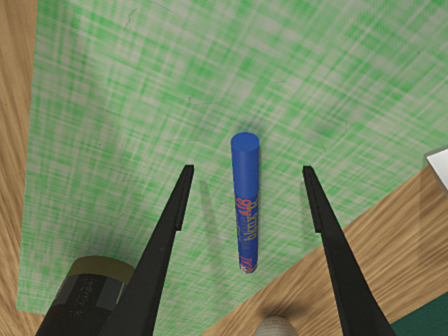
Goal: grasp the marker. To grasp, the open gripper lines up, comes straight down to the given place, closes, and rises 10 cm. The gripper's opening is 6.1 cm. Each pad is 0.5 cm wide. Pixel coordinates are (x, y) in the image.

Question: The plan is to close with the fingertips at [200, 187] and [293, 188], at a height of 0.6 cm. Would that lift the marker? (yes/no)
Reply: yes
